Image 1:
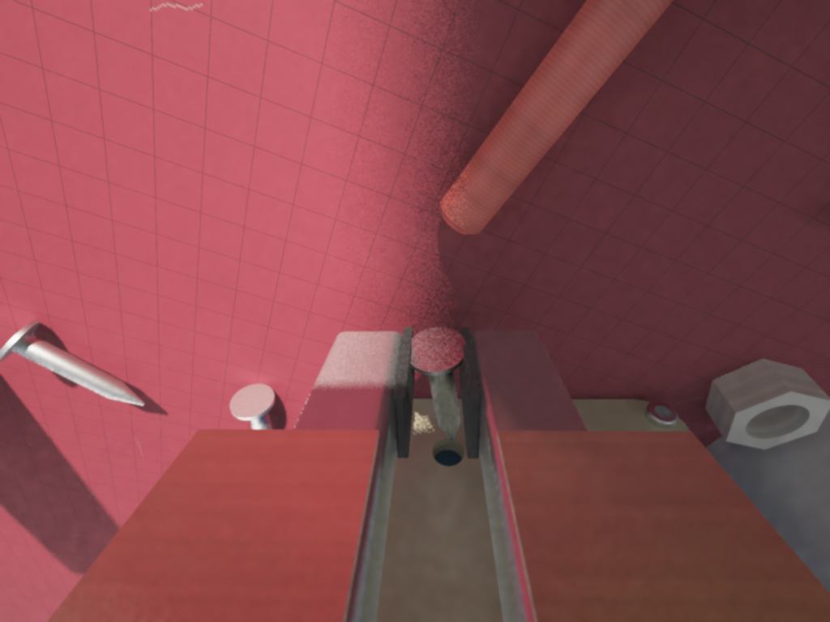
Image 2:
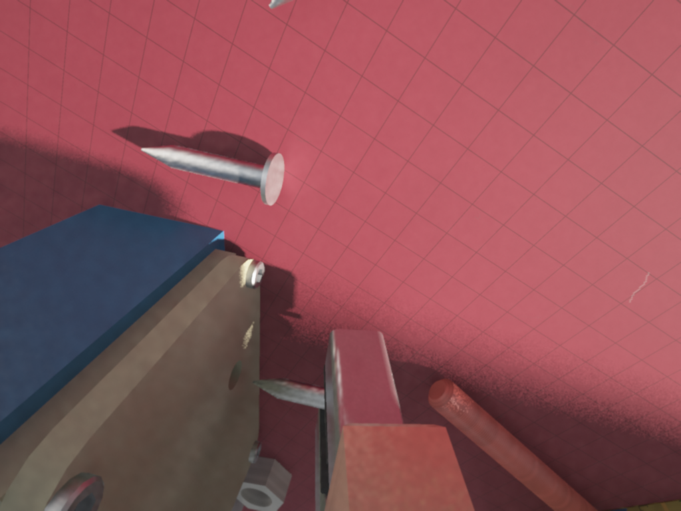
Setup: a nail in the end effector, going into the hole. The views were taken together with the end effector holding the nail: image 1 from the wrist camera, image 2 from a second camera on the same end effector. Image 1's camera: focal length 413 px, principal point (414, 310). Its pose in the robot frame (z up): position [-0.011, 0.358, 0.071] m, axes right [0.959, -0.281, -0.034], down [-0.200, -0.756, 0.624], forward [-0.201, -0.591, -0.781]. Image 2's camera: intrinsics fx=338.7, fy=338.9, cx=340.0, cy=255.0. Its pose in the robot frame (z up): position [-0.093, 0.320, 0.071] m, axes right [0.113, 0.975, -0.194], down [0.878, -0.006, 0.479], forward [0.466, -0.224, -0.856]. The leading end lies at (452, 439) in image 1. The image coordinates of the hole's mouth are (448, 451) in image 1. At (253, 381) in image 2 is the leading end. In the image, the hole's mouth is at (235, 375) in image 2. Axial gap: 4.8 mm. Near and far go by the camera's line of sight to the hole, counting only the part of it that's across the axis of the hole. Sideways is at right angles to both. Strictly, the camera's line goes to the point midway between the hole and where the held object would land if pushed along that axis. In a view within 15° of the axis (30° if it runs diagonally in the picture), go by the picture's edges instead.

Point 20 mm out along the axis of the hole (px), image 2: (311, 394)
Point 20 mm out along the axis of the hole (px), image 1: (449, 395)
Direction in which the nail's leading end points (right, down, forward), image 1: [0.16, 0.74, 0.65]
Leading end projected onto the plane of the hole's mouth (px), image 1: (452, 451)
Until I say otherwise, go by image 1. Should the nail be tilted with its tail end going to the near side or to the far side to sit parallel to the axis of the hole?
Far side
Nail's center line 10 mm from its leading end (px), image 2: (290, 390)
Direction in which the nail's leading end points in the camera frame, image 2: [-0.97, -0.13, 0.21]
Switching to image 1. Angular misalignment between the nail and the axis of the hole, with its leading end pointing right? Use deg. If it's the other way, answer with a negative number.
6
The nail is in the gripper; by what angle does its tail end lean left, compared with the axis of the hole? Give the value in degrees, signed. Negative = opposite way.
6
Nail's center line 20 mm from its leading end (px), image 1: (442, 383)
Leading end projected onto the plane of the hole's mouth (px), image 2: (235, 377)
